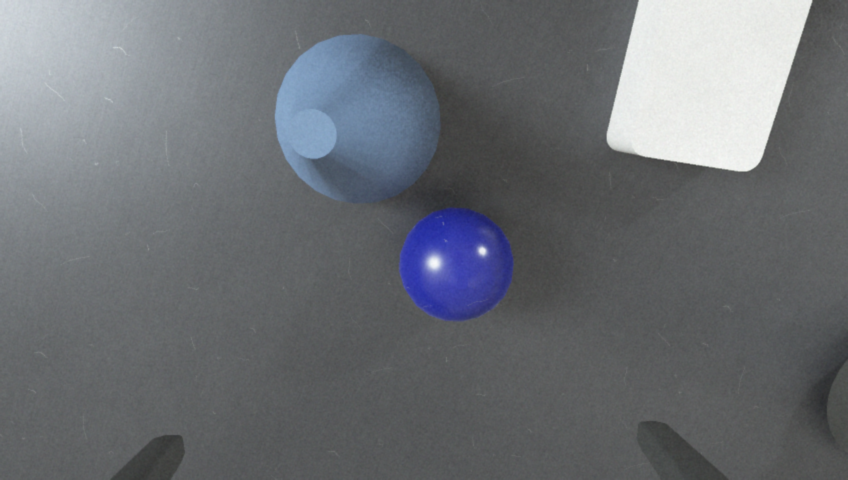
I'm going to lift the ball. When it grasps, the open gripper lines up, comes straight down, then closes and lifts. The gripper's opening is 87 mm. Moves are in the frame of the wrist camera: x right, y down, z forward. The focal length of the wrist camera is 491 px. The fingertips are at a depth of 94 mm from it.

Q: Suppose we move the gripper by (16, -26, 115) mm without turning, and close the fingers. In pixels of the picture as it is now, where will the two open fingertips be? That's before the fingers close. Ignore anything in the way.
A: (354, 269) and (558, 265)

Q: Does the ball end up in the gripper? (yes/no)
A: yes
